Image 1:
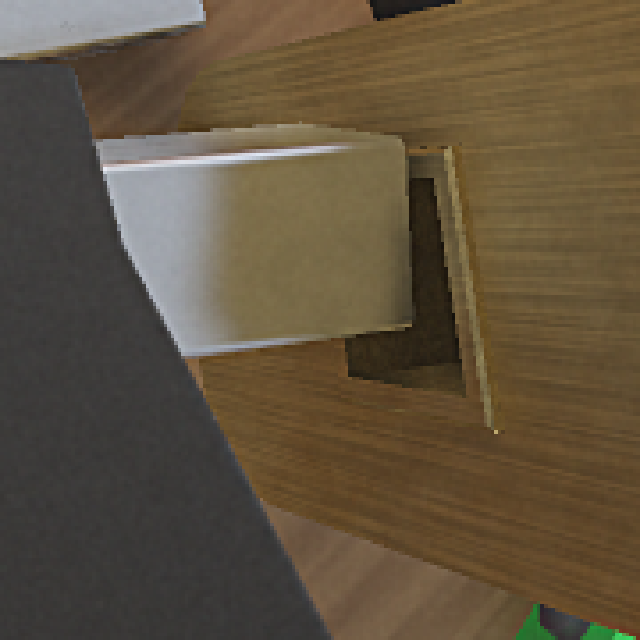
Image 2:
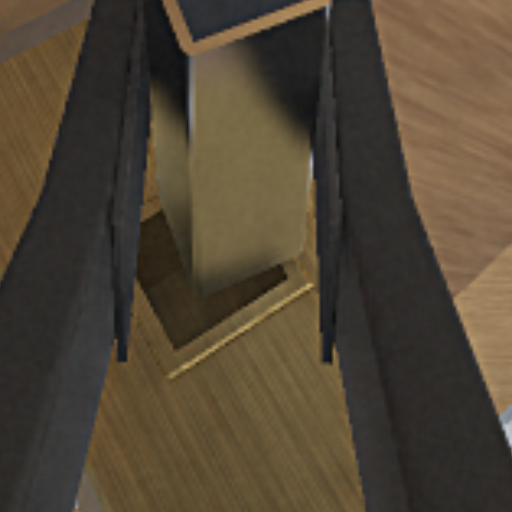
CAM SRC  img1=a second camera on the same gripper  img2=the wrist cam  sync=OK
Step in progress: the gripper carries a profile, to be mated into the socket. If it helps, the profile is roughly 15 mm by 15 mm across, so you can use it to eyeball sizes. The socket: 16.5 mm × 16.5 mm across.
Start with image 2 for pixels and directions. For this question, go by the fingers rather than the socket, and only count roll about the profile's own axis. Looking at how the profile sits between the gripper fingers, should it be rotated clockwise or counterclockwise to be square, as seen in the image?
Clockwise

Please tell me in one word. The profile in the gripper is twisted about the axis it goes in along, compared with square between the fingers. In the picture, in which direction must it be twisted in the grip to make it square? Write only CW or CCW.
CW

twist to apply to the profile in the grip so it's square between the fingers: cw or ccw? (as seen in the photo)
cw

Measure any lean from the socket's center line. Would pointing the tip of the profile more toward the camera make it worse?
No

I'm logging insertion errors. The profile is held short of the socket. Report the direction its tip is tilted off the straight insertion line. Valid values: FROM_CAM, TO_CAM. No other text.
FROM_CAM

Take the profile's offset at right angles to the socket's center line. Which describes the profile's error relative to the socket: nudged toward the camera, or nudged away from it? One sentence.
It's nudged away from the camera.

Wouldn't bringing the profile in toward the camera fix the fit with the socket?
Yes

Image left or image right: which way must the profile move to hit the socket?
Image left

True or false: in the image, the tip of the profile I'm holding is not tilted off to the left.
False

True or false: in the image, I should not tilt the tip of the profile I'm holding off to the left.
True

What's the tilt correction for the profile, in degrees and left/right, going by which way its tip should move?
1.9° right

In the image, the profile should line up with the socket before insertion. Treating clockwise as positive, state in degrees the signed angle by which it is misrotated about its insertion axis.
+8.8°
